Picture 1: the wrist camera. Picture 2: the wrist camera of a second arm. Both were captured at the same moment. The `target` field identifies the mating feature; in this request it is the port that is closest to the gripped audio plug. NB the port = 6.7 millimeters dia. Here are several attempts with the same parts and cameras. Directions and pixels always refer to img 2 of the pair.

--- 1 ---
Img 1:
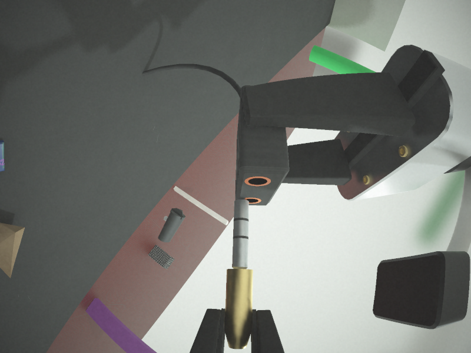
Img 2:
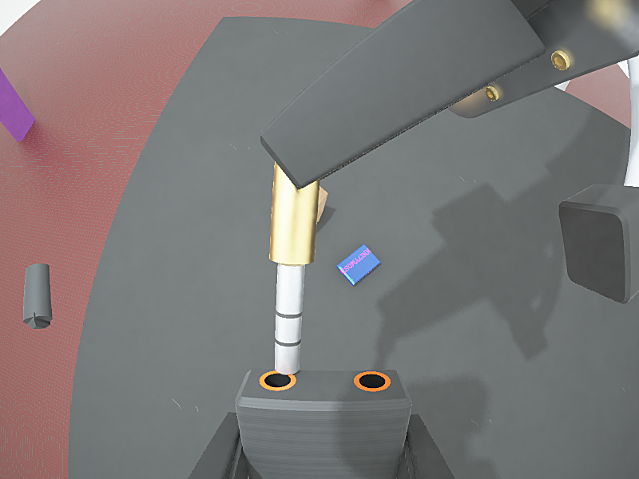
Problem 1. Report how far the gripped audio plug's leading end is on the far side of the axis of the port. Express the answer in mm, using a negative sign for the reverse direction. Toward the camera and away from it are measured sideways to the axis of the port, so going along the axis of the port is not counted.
+4
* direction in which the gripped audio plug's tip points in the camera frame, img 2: [-0.07, 0.99, 0.14]

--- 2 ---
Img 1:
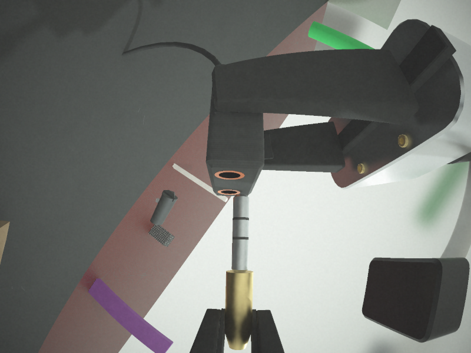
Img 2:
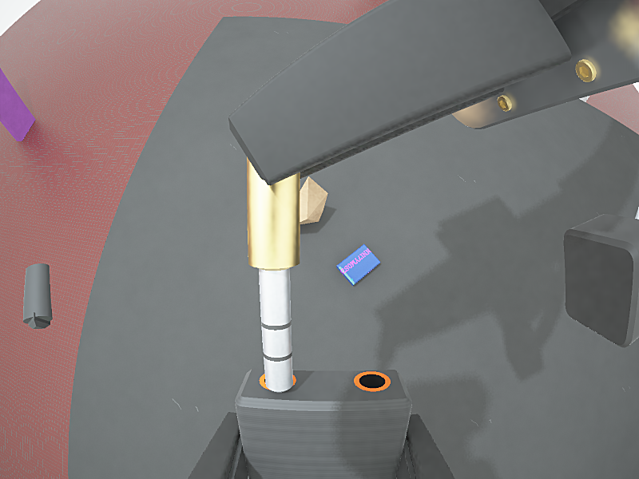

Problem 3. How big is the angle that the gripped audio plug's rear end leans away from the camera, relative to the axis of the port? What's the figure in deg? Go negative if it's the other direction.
0

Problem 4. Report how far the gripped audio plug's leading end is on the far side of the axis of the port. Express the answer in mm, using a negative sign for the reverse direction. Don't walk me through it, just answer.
-5
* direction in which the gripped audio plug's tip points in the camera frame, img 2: [0.00, 0.99, 0.14]

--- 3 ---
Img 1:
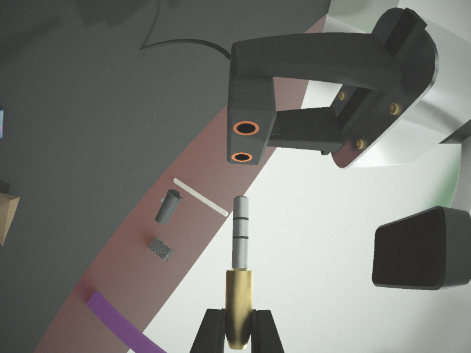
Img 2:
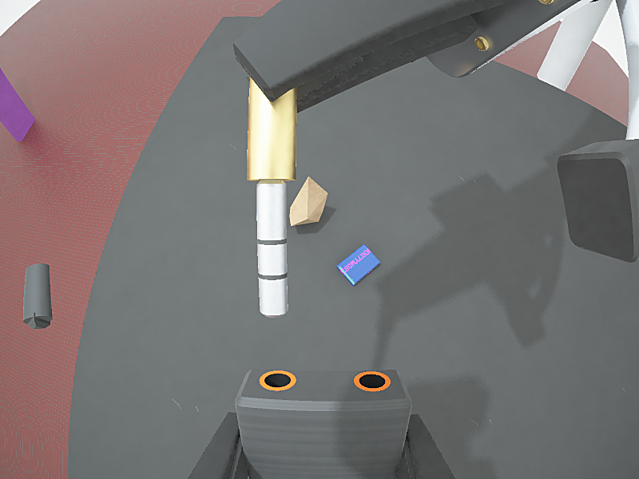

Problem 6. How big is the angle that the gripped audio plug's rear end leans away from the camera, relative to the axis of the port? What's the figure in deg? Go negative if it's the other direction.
0

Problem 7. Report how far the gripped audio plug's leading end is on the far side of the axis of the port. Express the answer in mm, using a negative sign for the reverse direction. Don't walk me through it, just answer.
0
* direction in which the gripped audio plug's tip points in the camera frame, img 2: [-0.01, 0.99, 0.14]

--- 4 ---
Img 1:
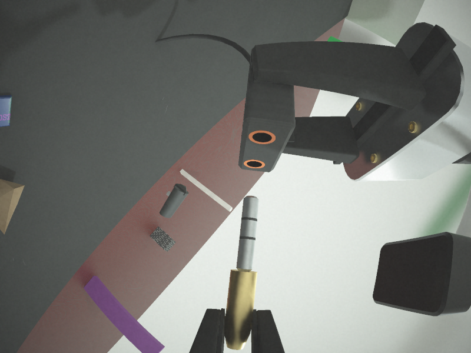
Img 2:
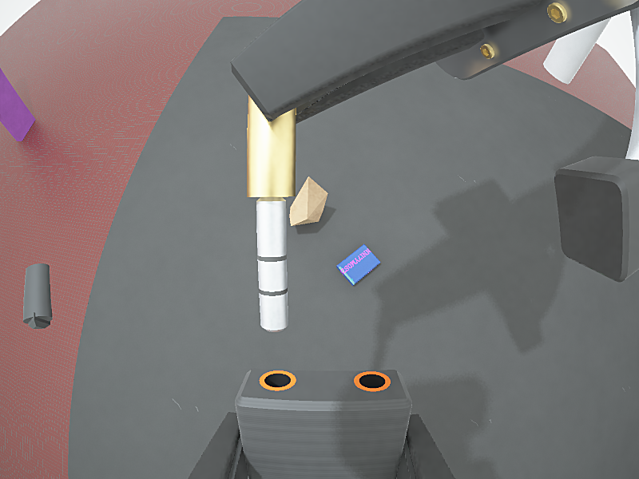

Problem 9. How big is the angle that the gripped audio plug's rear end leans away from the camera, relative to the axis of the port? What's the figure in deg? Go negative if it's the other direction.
0

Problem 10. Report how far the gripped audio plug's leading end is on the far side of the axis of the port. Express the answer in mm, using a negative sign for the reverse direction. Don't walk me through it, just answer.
0
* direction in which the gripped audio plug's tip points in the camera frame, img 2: [0.00, 0.99, 0.14]

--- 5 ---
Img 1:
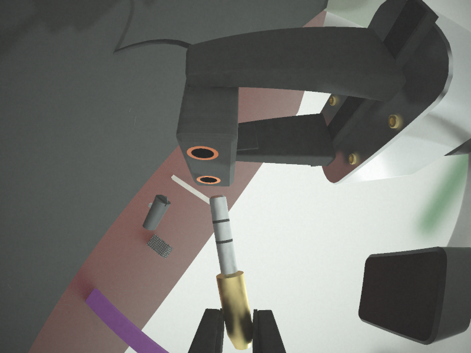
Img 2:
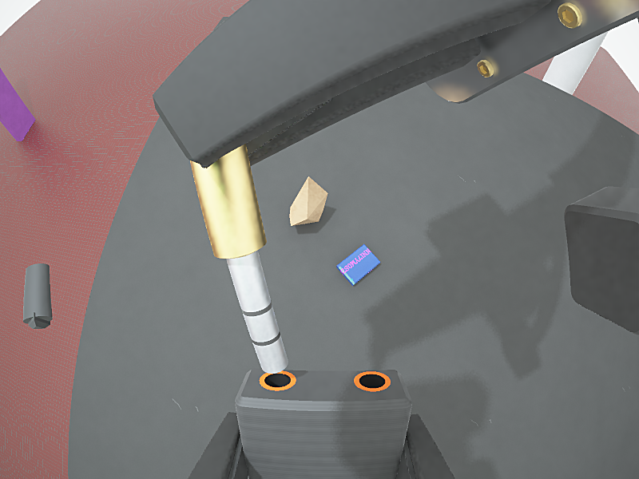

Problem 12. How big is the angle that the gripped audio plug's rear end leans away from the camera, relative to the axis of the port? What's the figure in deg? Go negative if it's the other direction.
-9

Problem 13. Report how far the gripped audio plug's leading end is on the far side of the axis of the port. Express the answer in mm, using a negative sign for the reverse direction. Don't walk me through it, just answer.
-4
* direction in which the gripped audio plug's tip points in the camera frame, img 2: [0.17, 0.93, 0.32]
